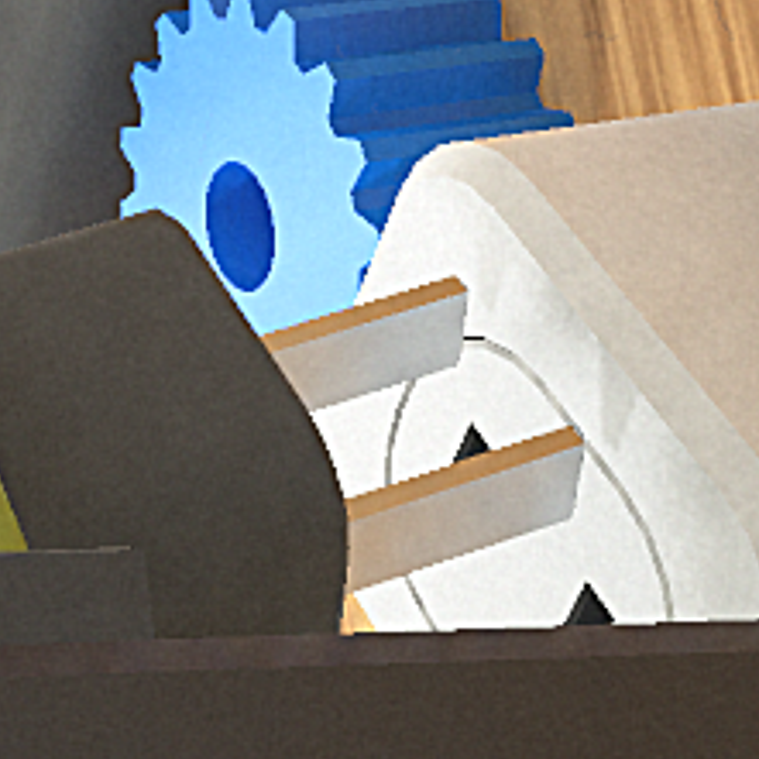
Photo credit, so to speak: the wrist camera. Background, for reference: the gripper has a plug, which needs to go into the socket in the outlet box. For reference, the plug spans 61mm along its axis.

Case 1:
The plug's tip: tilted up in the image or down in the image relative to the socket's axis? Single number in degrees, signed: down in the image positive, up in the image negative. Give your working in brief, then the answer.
Tip at (517, 392)
20 mm back along its center line: (201, 494)
If it were straight, that would be at (219, 448)
The difference has a component of 39.7 px down in the image
At about 18.47 px/mm, that's 39.7 / 18.47 = 2.1 mm
Its tail end leans asin(2.1 / 20) = 6° that way, so its tip points up in the image
So: -6
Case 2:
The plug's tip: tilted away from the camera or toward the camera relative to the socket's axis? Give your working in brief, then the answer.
If it were straight, the plug would be seen about 54° from end-on
It's seen about 66° from end-on
Its tail end leans 66 - 54 = 12° away from the camera, so its tip points toward the camera
So: toward
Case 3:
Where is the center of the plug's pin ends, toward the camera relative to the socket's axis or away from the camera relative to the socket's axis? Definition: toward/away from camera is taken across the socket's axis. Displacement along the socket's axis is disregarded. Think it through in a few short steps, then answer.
Tip at (517, 392), socket at (519, 559)
Gap along the axis ≈ 2.9 mm
Pushed straight in, it lands at (557, 384)
Its miss has a component of 80.4 px toward the camera
Scale that way ≈ 10.15 px/mm
Offset = 80.4 / 10.15 = 7.9 mm
So: toward
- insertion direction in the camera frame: [0.91, -0.10, 0.40]
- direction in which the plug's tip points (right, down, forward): [0.94, -0.25, 0.24]
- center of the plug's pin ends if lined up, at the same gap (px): (479, 567)
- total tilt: 13°
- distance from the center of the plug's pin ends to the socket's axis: 12.3 mm
